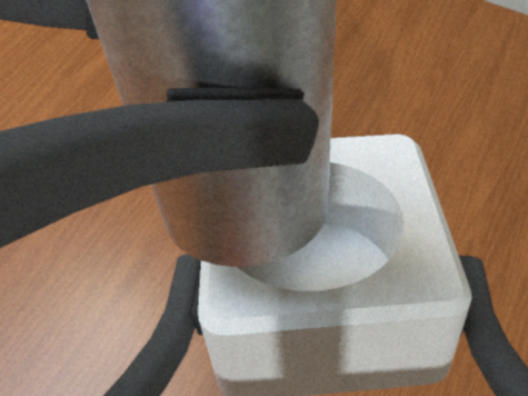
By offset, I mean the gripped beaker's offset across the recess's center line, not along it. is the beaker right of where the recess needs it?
no
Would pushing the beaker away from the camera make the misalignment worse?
No
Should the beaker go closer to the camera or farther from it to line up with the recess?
Farther
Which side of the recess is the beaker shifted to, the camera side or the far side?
The camera side, 7 mm.
